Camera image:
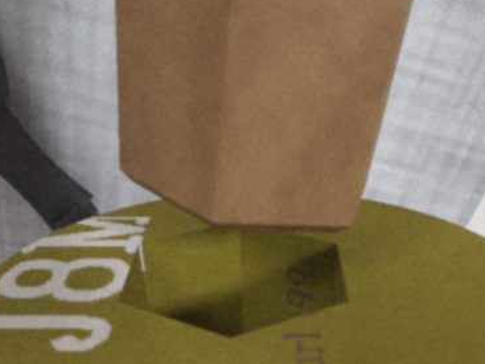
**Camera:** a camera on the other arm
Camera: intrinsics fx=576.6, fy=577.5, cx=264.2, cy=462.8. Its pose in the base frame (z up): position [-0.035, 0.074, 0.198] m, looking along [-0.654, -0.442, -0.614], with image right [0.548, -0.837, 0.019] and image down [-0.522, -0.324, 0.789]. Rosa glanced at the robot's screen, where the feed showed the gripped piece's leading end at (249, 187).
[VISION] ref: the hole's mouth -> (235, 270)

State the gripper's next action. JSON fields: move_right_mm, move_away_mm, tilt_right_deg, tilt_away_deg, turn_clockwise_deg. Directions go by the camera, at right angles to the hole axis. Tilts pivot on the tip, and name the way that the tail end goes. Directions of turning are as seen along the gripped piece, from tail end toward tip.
{"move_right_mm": -1.9, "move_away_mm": -1.0, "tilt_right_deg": -8, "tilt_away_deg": 0, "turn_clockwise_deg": -14}
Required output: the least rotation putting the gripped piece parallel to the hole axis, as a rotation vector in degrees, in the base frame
[1, 1, 8]
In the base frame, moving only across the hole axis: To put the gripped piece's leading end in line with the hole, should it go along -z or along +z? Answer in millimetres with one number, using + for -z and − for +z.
-1.0
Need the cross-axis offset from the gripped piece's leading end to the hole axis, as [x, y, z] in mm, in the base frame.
[-0.9, 1.7, 1.0]
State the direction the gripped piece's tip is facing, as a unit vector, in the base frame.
[-0.90, -0.41, 0.13]
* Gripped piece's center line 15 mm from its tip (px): (270, 23)
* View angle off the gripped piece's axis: 71 degrees
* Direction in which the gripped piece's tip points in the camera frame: [-0.15, 0.71, 0.69]
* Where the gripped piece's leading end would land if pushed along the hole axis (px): (251, 266)
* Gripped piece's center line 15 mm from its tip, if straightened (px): (246, 21)
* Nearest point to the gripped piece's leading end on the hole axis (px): (232, 191)
